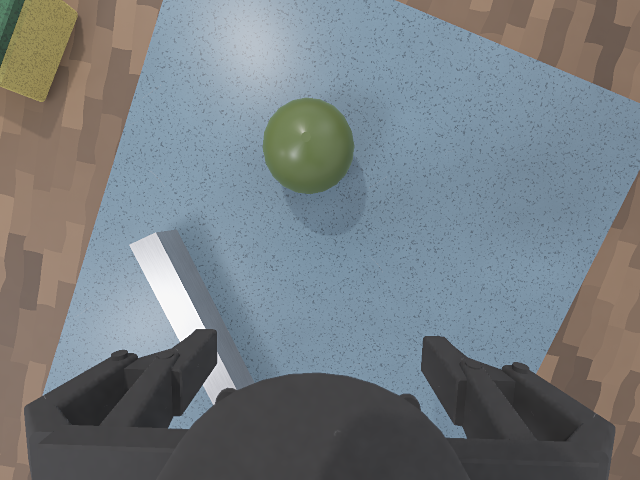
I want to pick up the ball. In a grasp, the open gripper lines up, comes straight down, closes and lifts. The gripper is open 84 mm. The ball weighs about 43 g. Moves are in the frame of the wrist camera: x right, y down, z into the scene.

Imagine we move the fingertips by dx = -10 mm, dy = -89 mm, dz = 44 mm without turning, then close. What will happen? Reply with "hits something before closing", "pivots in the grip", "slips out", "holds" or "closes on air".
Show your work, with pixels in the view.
Open fingertips: (227, 161) and (376, 165)
Their height above the table: 29 mm
Way in: clear.
The fingers overlap it by 22 mm from their tips.
Width at the pads: 50 mm
Once gripped, the pads press on it about 15° from head-on.
Weight: about 43 g
Center of mass: (308, 148), 9 mm horizontally from the middle of where it's gripped
The pads can hold that.
Answer: holds
